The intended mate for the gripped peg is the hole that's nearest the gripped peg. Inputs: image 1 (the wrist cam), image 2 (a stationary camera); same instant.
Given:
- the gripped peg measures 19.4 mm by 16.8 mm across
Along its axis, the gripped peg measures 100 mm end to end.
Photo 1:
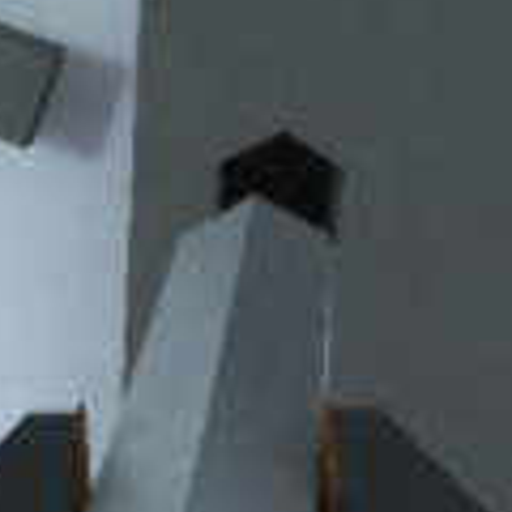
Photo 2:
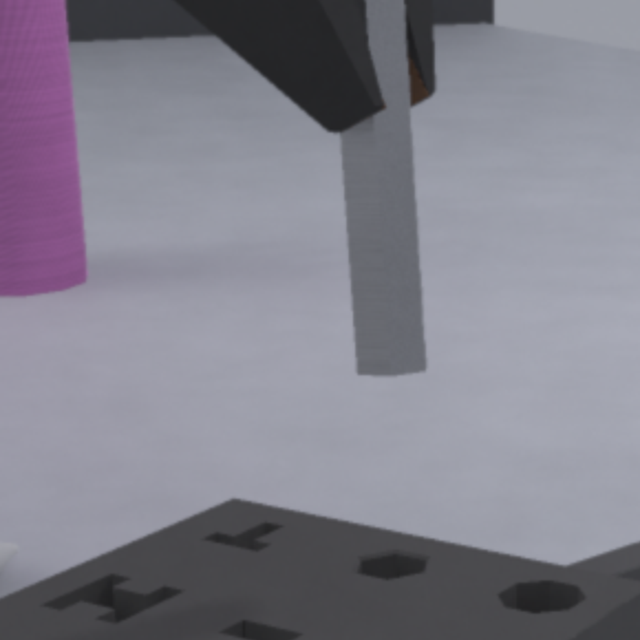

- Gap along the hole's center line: 50.6 mm
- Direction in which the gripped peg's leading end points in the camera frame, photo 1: [0.10, -0.31, 0.95]
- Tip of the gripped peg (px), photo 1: (256, 278)
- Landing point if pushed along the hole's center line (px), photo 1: (254, 203)
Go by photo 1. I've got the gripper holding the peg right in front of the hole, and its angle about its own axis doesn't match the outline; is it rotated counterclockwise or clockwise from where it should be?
It's rotated 4° counterclockwise from where it should be.
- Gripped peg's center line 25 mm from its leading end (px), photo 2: (385, 269)
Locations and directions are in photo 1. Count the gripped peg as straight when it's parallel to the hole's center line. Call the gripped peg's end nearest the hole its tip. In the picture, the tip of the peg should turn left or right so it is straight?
left
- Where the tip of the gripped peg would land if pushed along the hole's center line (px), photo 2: (398, 559)
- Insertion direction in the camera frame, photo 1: [0.04, -0.24, 0.97]
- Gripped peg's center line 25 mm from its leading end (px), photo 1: (243, 347)
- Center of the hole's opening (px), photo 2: (391, 564)
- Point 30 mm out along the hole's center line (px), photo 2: (388, 452)
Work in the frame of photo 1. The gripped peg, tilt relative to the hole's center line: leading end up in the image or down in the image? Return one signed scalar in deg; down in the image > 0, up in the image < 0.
-4
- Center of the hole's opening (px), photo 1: (280, 201)
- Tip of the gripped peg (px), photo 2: (392, 369)
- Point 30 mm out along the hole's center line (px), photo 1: (284, 242)
